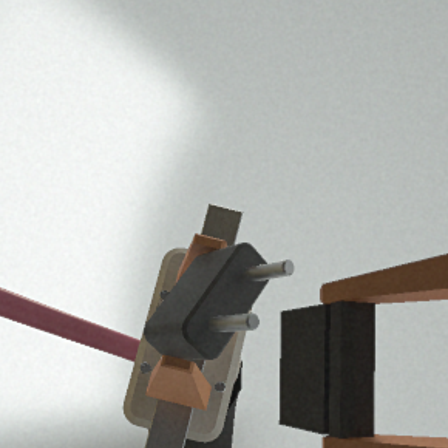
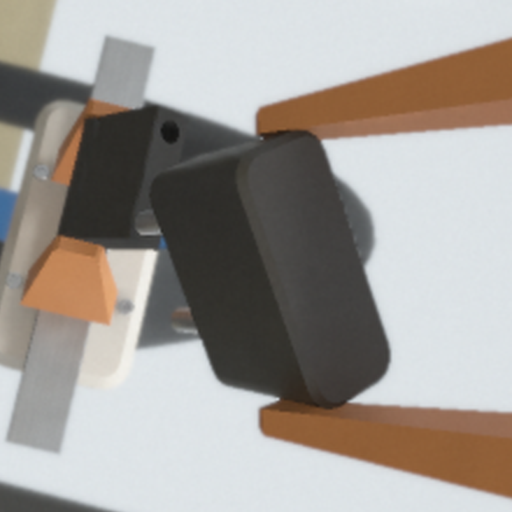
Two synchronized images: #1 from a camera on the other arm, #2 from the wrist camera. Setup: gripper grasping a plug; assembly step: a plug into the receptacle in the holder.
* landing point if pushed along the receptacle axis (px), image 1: [289, 289]
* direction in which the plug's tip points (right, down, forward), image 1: [0.55, 0.01, -0.83]
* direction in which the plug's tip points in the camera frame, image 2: [-0.42, 0.01, 0.91]
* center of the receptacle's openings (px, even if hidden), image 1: [294, 367]
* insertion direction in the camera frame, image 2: [-0.60, -0.03, 0.80]
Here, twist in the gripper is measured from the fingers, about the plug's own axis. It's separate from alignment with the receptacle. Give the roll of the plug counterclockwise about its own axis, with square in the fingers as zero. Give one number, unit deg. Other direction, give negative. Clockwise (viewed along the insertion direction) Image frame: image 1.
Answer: +22
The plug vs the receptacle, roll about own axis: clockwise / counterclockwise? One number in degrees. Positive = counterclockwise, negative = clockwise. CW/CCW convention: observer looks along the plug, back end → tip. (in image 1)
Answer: +38
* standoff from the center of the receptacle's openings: 9 mm
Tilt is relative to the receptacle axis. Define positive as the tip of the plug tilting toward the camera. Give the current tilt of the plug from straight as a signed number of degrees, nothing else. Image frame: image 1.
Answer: -12
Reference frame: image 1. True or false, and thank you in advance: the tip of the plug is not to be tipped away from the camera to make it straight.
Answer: True
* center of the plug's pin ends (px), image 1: [272, 293]
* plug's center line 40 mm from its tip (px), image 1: [192, 304]
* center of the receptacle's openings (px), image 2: [159, 177]
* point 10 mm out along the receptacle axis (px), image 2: [194, 174]
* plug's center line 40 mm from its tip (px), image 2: [302, 270]
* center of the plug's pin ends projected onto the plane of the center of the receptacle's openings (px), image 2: [131, 270]
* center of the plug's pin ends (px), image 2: [162, 272]
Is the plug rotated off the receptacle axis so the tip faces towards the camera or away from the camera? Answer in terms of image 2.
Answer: away
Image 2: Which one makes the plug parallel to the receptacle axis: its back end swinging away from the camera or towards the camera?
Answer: away
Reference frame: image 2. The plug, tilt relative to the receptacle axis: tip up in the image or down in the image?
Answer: down
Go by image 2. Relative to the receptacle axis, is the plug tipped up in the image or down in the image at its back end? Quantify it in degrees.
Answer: up, 3°
